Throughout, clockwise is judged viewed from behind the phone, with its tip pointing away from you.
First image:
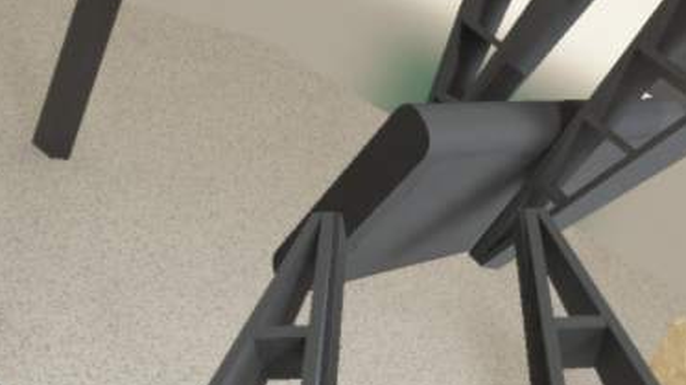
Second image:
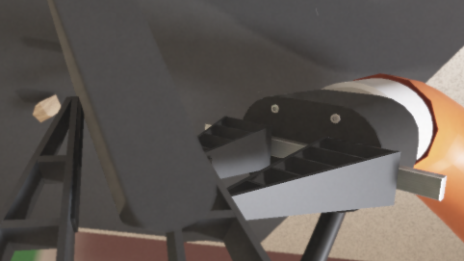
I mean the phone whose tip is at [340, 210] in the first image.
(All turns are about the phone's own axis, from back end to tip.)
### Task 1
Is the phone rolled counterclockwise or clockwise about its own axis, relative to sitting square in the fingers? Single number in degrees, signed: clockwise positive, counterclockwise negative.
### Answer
-19
